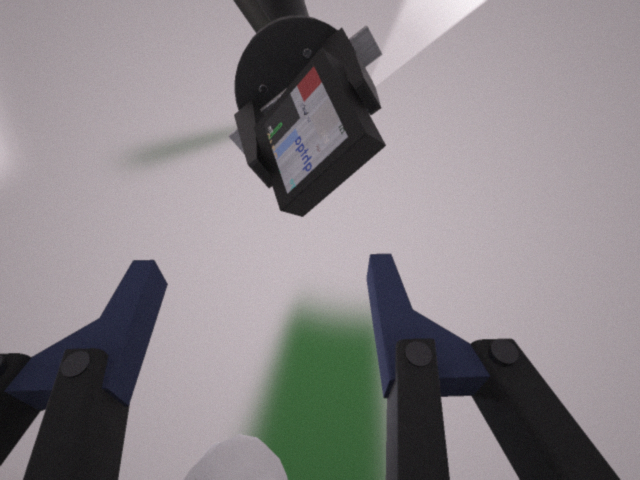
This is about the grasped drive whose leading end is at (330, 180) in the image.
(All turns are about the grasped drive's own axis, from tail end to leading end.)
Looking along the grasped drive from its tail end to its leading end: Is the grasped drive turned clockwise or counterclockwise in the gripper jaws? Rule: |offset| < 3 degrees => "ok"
Clockwise
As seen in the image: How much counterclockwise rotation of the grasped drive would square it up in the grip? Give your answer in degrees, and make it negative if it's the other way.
-17
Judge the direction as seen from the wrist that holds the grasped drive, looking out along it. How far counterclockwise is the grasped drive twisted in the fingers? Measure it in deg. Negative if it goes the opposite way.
-17
